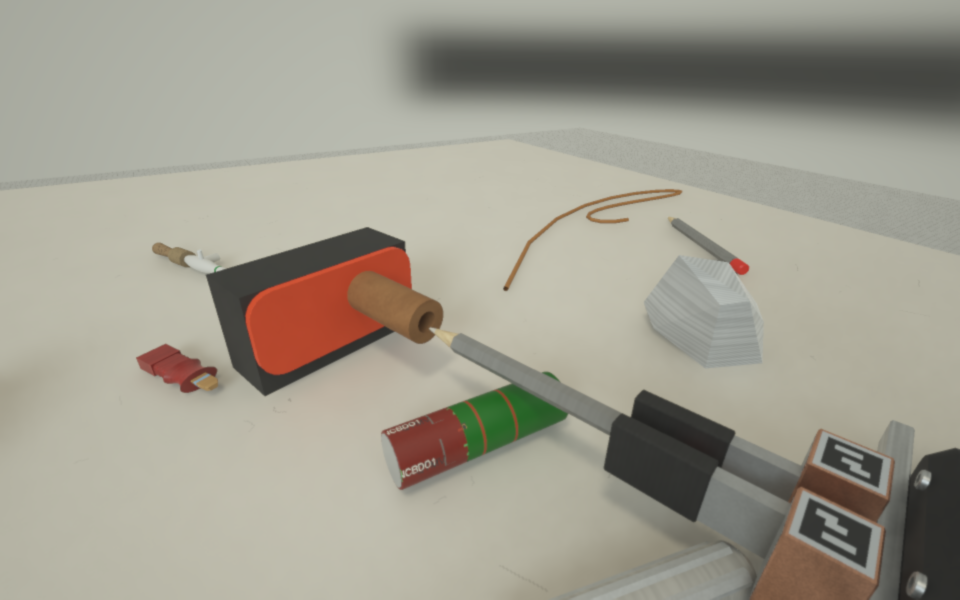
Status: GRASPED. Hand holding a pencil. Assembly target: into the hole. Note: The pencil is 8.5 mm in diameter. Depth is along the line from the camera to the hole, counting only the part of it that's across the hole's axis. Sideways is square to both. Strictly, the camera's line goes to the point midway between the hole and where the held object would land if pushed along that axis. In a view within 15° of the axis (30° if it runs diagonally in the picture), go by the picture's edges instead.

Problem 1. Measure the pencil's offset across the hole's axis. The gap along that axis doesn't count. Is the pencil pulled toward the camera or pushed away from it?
pushed
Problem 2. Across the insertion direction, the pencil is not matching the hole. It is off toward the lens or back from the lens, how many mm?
Back from the lens, 1 mm.
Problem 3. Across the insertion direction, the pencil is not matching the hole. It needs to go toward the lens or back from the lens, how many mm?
Toward the lens, 1 mm.
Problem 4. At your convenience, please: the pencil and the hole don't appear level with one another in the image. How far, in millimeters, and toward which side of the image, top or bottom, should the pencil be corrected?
Toward the top, 2 mm
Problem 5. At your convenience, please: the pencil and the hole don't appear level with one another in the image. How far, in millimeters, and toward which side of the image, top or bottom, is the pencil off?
Toward the bottom, 2 mm
